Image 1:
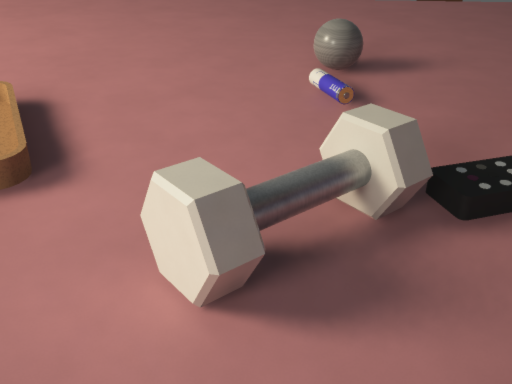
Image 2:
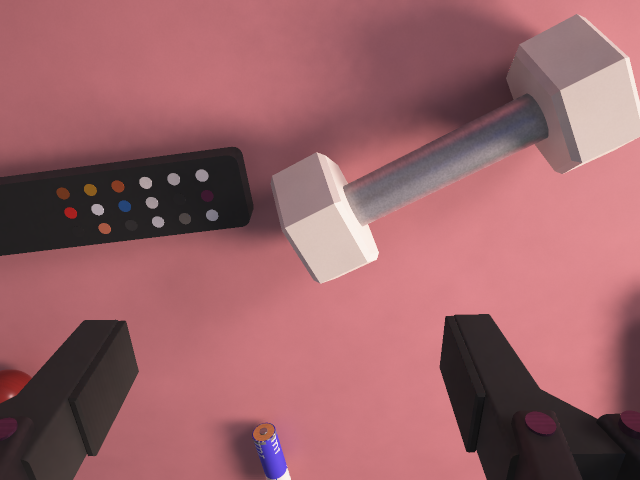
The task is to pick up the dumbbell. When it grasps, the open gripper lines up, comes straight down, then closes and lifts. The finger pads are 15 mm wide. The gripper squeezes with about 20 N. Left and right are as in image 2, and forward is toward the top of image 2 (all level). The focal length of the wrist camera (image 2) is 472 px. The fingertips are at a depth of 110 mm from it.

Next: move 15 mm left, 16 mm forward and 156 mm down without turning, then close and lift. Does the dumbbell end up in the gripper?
No

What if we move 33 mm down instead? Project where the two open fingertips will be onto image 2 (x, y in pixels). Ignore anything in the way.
(173, 273) and (416, 269)

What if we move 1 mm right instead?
(138, 346) and (447, 341)
